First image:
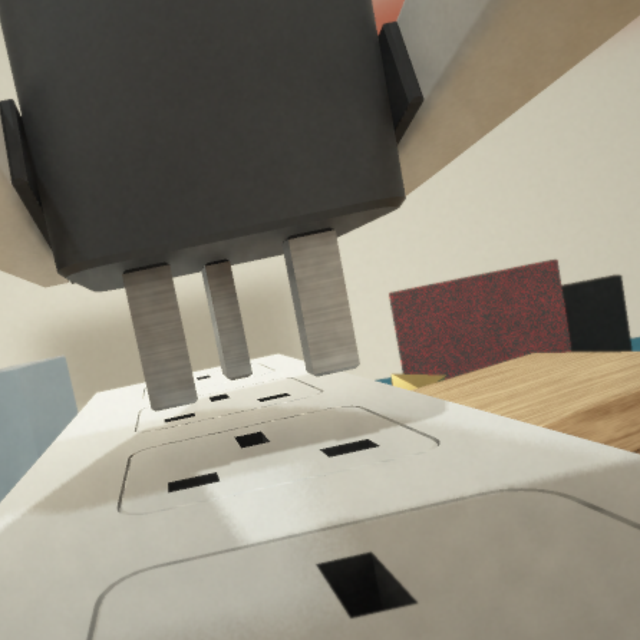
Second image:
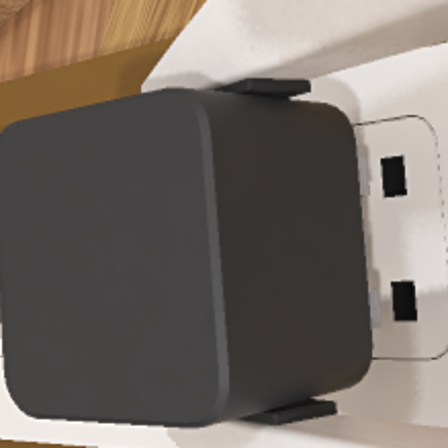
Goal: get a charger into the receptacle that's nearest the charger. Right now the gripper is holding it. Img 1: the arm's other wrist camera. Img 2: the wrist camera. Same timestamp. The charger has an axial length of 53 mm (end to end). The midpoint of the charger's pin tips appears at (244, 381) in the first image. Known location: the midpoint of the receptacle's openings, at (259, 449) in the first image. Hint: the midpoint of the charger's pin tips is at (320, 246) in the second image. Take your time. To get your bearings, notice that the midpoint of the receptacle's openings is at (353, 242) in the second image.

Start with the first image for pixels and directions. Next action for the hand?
It's lined up and straight, so slide it straight in.
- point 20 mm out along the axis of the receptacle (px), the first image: (233, 321)
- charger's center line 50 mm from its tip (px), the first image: (176, 45)
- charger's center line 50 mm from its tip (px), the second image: (111, 262)
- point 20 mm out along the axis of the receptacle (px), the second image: (288, 247)
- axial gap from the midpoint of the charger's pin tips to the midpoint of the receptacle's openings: 11 mm
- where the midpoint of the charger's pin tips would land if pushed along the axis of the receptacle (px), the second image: (354, 243)
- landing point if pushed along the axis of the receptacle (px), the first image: (258, 449)
